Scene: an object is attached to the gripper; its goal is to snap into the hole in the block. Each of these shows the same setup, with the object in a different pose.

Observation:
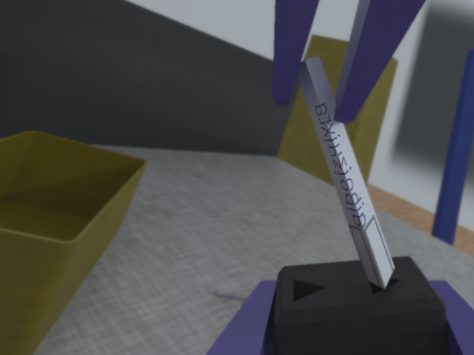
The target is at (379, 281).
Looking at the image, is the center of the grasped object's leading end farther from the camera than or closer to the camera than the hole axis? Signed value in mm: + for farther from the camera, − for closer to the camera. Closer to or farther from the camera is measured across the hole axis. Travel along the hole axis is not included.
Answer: -1.9
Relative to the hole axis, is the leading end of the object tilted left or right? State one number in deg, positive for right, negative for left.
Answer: 18
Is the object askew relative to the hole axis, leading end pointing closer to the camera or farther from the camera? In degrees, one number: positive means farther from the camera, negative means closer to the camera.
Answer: 4
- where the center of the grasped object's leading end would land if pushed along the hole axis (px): (382, 286)
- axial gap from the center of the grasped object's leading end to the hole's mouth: 1.7 mm

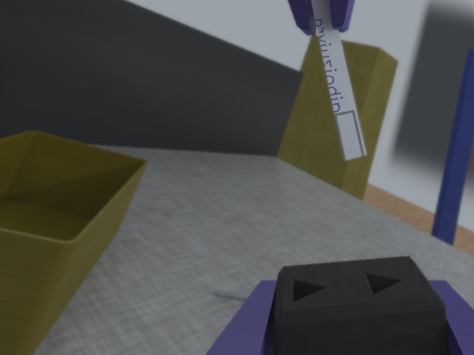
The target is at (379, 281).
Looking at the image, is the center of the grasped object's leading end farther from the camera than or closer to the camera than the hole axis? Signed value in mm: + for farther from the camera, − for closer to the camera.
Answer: 10.7
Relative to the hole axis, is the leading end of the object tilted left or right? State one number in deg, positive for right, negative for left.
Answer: 11
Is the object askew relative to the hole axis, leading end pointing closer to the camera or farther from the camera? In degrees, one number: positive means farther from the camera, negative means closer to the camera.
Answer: -5
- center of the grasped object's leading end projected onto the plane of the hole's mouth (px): (356, 261)
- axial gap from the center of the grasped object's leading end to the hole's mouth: 27.9 mm

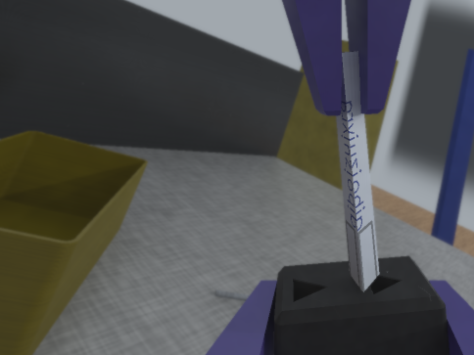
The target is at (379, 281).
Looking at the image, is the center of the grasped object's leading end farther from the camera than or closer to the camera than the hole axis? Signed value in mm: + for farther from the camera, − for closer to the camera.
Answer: -0.7
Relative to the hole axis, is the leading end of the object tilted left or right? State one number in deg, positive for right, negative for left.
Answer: 3
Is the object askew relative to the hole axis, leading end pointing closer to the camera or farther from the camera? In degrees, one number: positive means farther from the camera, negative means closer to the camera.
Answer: 7
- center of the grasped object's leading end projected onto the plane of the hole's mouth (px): (364, 283)
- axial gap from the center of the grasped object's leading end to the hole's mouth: 0.8 mm

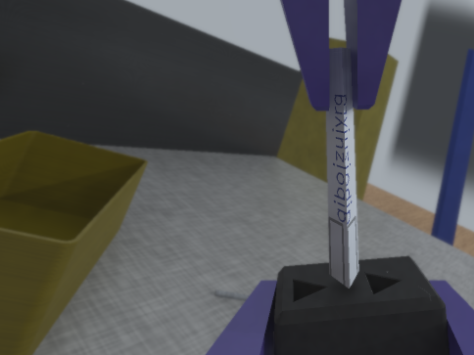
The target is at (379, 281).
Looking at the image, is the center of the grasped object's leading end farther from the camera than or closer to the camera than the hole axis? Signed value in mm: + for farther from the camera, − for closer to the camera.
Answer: -2.0
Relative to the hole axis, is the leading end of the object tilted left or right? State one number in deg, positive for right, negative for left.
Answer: 0
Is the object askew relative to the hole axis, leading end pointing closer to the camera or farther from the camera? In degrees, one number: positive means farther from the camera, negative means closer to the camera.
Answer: 3
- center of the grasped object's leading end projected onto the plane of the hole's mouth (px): (346, 285)
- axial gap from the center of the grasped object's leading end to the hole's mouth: 1.8 mm
